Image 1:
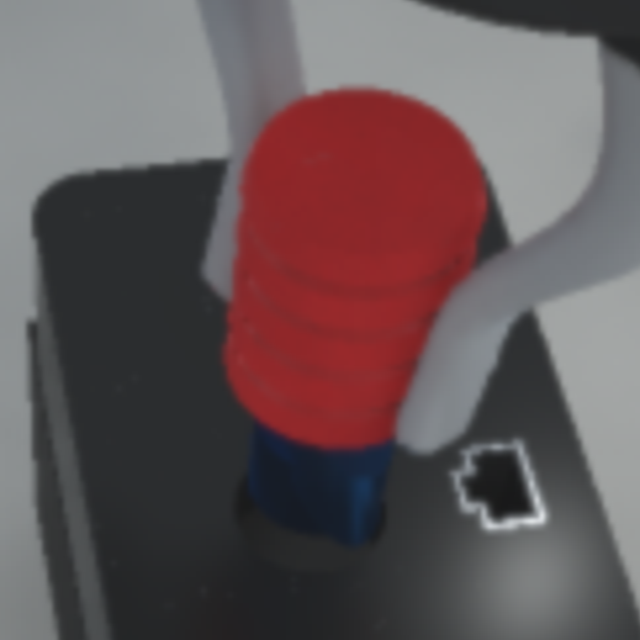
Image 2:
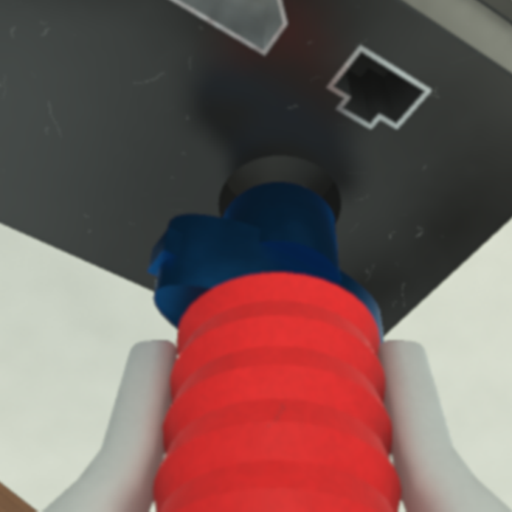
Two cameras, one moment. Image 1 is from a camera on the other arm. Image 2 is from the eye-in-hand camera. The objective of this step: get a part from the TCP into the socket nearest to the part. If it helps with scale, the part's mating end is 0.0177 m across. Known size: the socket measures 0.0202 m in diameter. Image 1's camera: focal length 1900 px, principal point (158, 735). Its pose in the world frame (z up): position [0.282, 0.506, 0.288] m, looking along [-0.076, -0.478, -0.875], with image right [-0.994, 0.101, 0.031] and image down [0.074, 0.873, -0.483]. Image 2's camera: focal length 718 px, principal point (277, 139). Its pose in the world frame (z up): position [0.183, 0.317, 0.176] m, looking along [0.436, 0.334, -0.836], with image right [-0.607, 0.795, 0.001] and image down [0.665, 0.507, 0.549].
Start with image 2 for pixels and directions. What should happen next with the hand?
It's lined up and straight, so slide it straight in.
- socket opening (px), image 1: (310, 508)
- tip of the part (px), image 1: (315, 483)
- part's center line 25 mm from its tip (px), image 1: (336, 356)
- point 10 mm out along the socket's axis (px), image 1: (318, 462)
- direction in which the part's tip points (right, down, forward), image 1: [-0.03, 0.49, 0.87]
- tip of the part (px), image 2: (278, 224)
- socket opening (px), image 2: (279, 206)
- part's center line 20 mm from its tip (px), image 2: (278, 320)
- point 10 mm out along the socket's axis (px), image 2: (280, 247)
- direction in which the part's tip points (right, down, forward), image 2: [0.01, -0.55, 0.83]
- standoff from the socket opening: 5 mm
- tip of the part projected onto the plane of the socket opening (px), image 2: (278, 204)
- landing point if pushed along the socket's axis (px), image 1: (311, 506)
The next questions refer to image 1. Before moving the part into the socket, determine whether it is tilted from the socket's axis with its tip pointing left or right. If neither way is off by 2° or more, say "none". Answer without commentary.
none
